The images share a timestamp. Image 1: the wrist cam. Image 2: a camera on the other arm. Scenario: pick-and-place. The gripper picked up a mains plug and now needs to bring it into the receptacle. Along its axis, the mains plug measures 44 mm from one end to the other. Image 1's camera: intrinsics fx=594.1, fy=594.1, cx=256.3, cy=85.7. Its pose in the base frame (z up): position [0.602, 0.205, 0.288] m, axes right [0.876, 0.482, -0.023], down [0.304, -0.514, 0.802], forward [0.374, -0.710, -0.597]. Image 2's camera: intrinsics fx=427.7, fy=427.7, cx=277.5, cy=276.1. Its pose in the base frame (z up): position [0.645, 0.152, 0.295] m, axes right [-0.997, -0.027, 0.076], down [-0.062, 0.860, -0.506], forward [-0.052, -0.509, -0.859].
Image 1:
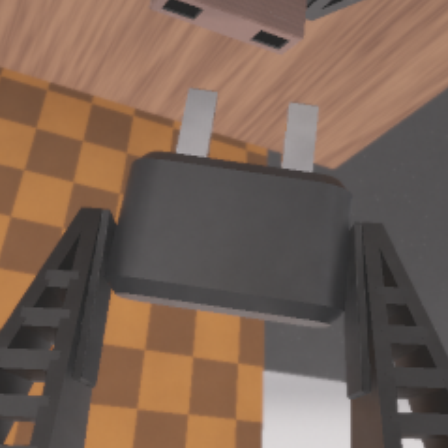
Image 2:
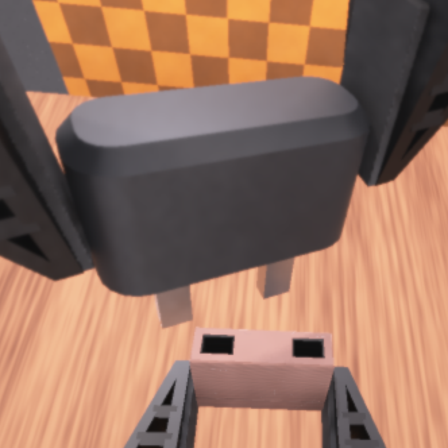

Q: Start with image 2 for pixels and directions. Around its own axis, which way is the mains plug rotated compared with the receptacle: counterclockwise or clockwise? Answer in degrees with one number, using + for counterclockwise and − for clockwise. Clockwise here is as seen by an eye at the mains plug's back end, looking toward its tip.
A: 25
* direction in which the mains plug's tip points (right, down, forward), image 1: [0.13, -0.89, 0.44]
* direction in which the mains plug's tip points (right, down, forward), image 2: [-0.09, 0.68, 0.73]
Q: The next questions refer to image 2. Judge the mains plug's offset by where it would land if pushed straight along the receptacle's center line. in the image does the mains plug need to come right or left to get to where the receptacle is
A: right
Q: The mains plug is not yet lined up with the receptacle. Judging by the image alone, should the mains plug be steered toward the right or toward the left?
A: Toward the right
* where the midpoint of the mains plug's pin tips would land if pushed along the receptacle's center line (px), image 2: (228, 345)
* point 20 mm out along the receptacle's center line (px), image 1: (216, 106)
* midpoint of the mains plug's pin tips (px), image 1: (253, 99)
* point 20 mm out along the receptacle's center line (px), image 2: (265, 292)
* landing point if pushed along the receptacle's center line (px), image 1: (260, 36)
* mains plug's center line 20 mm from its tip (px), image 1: (240, 186)
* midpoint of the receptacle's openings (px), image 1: (227, 25)
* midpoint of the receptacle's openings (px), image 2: (263, 346)
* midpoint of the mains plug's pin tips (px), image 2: (226, 304)
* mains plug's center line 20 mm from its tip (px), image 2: (225, 234)
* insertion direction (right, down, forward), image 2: [-0.05, 0.68, 0.73]
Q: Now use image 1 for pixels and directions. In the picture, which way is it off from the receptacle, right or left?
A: right
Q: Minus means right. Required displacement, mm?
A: 7.8 mm
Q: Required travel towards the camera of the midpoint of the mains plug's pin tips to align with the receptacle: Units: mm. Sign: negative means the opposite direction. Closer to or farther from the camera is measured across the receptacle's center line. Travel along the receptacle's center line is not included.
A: 3.1
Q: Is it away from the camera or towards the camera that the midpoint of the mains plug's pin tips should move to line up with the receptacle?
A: towards
